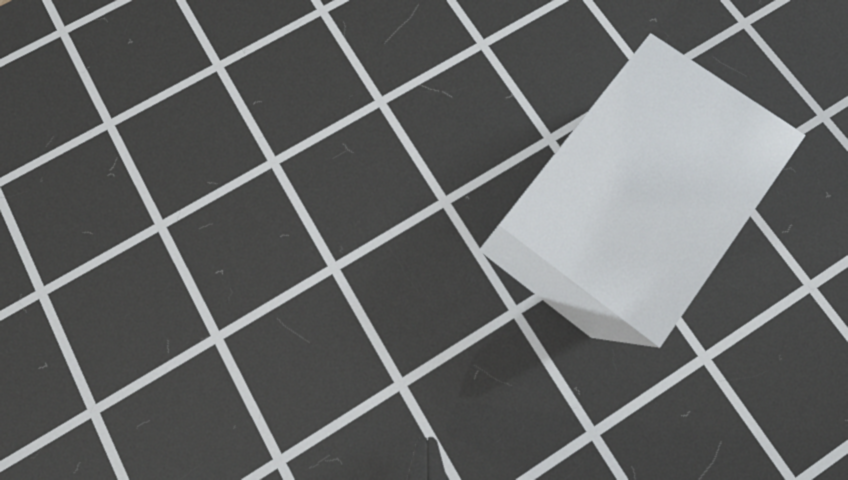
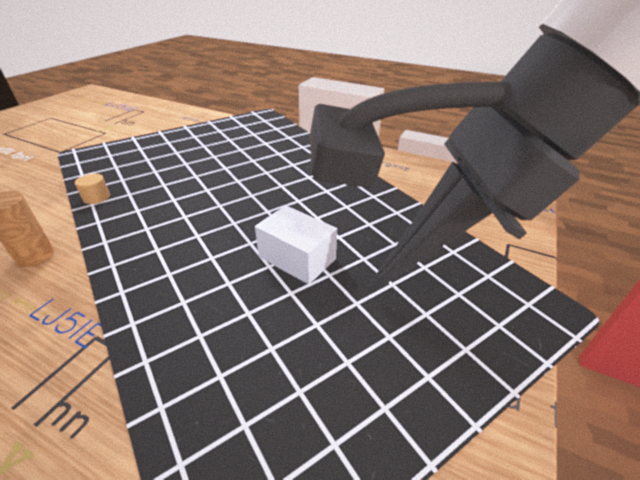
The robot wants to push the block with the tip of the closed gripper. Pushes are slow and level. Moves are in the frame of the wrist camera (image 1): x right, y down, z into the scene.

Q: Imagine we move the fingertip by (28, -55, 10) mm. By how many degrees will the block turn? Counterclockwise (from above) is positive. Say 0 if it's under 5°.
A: -9

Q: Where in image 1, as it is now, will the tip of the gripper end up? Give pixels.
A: (522, 240)

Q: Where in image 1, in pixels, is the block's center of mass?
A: (617, 201)

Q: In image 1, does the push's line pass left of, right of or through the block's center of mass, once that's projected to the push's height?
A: Left of it
